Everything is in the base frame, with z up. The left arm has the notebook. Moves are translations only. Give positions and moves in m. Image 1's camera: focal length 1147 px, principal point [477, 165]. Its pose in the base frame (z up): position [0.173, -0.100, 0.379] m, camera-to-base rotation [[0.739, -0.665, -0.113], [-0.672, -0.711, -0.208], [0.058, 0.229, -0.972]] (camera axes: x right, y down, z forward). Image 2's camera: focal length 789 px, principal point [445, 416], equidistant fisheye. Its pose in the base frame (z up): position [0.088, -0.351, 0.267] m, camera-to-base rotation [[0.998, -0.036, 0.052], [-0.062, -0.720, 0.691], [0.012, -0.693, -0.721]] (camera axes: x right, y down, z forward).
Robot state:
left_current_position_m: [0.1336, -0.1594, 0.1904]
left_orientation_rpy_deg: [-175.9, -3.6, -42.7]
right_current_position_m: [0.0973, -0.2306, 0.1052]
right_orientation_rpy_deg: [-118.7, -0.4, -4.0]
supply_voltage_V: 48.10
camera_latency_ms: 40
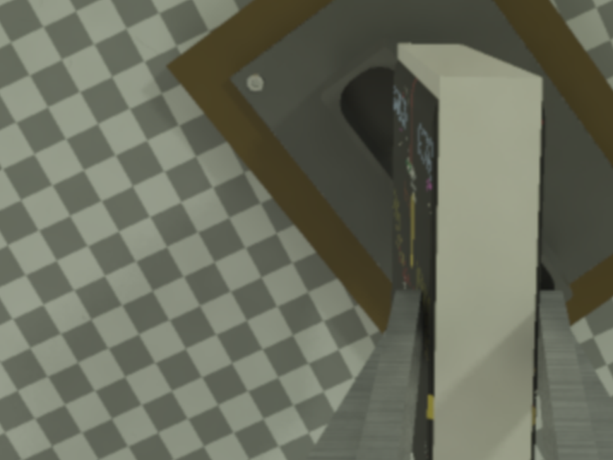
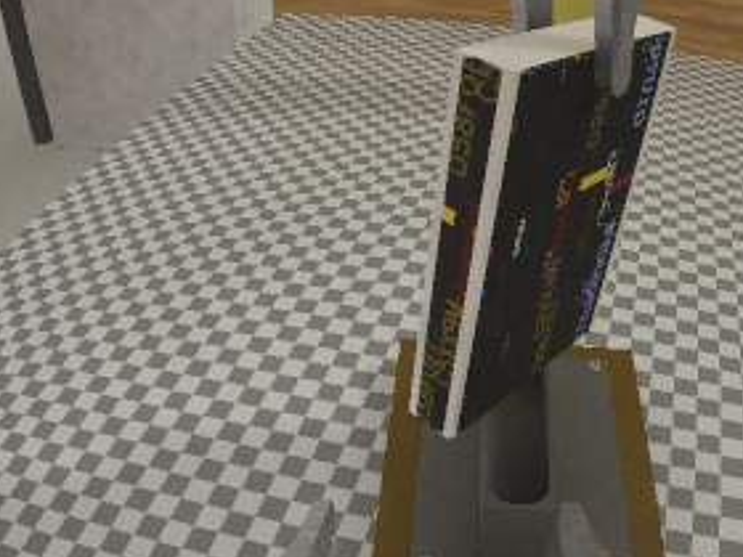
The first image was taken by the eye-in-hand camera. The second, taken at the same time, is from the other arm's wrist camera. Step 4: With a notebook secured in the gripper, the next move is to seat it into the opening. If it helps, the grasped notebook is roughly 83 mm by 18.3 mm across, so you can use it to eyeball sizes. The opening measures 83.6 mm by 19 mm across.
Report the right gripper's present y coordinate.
-0.2306
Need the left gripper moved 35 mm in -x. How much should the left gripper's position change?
[-0.0350, 0.0000, 0.0000]
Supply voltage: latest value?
48.10 V
